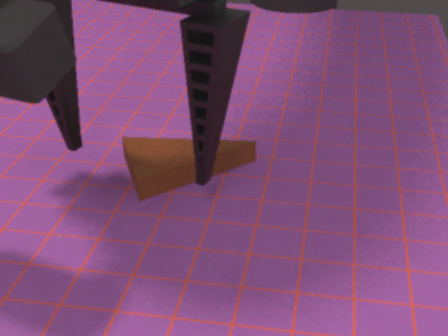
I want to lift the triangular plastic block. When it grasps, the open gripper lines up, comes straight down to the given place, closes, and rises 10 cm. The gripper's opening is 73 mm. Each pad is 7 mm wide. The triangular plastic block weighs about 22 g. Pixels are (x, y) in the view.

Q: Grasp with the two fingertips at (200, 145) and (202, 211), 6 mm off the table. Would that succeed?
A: Yes
